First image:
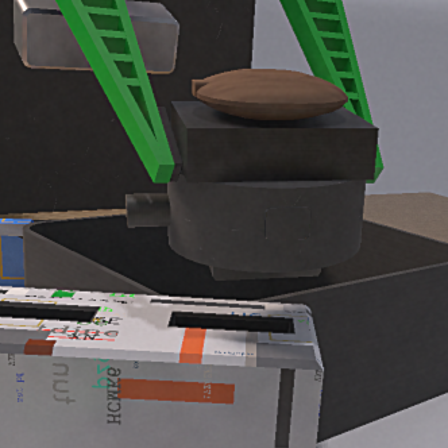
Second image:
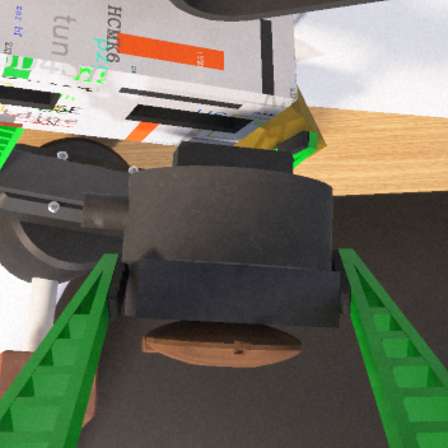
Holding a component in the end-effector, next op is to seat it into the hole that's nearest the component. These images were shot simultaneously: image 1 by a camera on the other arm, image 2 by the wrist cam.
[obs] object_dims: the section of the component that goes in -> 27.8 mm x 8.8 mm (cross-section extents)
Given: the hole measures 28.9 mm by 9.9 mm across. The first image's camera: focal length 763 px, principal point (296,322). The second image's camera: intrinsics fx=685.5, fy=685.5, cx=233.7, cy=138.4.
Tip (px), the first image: (264,272)
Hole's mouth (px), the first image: (232,322)
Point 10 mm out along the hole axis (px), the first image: (234,283)
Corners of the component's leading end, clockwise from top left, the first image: (210,268), (309,264), (317,276), (215,280)
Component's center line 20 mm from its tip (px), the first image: (266,196)
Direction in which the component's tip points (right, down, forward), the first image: [-0.05, 0.90, 0.42]
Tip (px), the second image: (233,150)
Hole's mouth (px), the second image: (189,119)
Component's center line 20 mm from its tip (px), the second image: (228,233)
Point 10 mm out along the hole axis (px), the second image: (189,157)
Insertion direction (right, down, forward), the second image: [-0.02, -0.95, 0.31]
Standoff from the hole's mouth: 10.4 mm
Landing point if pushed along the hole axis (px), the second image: (232,109)
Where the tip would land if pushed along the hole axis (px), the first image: (261,310)
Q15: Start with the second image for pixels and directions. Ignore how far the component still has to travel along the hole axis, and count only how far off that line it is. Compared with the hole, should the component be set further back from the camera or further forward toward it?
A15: Further back
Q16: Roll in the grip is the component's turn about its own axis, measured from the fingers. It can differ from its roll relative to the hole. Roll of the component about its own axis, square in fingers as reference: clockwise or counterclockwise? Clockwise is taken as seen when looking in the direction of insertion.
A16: Clockwise
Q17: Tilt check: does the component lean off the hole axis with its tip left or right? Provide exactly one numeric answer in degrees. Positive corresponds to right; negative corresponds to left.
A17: 4
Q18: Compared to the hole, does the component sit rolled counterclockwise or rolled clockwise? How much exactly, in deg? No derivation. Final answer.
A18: 11° counterclockwise
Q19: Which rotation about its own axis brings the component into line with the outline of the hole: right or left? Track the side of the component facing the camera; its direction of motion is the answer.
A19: Right
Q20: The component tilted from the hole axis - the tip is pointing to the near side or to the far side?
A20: Near side
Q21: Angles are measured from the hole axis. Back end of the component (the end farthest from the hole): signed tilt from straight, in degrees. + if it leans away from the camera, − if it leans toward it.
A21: 4°
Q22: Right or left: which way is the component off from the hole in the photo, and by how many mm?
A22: Right, 10.8 mm
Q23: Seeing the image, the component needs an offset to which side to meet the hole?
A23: The left
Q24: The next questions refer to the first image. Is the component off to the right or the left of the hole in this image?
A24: The right
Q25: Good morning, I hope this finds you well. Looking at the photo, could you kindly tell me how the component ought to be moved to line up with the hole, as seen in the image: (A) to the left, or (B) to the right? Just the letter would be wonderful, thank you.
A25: A
